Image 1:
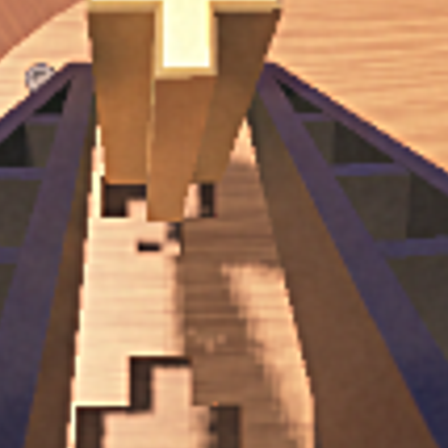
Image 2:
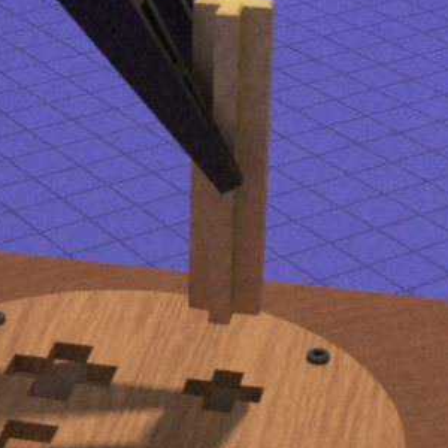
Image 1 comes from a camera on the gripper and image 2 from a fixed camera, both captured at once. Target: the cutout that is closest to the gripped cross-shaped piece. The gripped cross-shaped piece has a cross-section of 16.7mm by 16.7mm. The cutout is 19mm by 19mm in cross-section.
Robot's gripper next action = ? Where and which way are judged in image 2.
It's lined up and straight, so guide it straight in.
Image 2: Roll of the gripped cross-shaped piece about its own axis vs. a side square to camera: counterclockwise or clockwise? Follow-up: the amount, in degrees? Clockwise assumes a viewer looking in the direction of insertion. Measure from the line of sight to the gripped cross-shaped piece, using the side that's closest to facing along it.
9.7° clockwise
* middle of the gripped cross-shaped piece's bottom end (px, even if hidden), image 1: [163, 167]
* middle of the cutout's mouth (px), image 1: [158, 196]
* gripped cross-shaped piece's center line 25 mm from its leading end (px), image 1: [168, 126]
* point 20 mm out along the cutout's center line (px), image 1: [161, 172]
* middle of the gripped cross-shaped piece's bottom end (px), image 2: [225, 308]
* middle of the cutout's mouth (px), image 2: [222, 390]
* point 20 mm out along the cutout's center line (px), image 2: [224, 318]
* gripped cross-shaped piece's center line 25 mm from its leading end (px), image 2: [228, 211]
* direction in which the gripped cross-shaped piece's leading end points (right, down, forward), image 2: [0.02, 0.87, 0.49]
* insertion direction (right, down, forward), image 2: [0.02, 0.87, 0.49]
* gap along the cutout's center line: 22.7 mm
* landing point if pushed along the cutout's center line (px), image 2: [222, 391]
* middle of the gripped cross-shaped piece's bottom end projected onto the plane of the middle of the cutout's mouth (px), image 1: [160, 196]
